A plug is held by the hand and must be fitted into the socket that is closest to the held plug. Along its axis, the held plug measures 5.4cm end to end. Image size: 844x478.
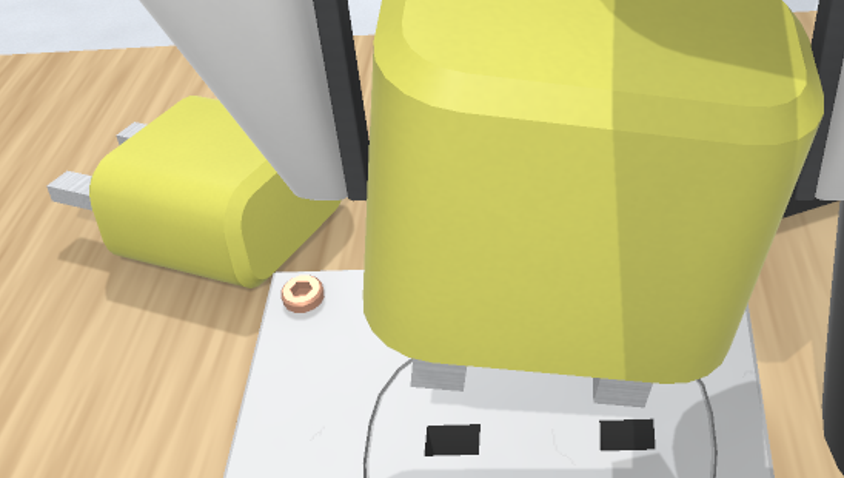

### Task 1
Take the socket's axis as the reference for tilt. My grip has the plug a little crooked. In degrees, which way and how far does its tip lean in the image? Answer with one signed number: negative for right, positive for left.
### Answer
11.3°
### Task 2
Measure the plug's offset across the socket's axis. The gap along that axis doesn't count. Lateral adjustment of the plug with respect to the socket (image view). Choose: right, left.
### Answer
Right
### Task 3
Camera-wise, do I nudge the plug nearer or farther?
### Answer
nearer
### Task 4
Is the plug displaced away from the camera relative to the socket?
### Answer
Yes
